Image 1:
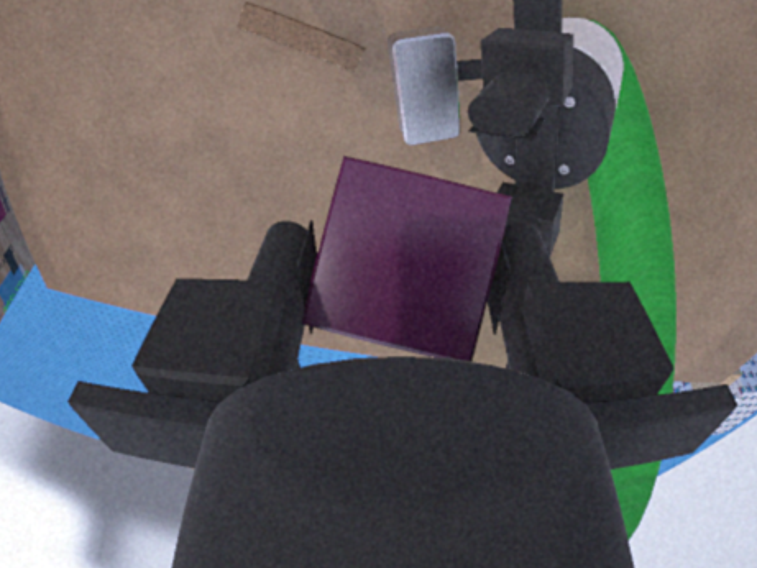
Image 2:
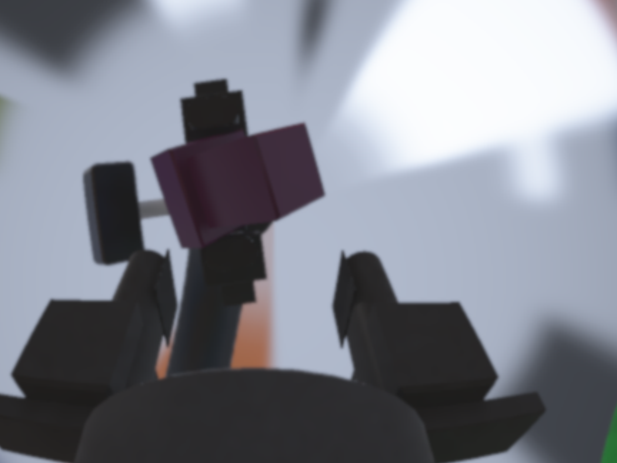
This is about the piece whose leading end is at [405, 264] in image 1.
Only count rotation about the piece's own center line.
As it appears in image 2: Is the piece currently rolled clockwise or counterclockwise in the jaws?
counterclockwise

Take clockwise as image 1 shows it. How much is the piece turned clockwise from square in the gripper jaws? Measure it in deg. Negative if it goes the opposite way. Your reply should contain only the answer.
+13
